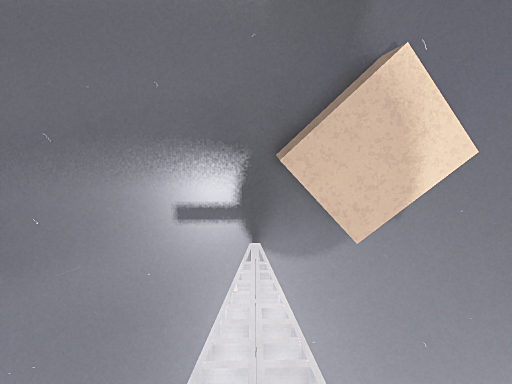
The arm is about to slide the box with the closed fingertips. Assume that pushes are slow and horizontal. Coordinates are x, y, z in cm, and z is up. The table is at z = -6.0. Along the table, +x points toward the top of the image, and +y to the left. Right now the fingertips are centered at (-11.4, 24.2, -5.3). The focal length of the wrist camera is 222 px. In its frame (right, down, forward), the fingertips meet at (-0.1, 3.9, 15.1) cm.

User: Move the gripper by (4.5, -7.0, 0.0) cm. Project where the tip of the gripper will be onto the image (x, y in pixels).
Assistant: (366, 185)

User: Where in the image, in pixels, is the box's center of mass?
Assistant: (368, 153)

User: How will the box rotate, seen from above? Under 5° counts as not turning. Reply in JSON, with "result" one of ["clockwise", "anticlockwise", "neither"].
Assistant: {"result": "anticlockwise"}

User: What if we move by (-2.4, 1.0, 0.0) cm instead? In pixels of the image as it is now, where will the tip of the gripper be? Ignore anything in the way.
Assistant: (240, 279)

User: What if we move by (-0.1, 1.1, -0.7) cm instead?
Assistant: (240, 245)

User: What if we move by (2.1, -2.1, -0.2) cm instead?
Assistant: (286, 219)
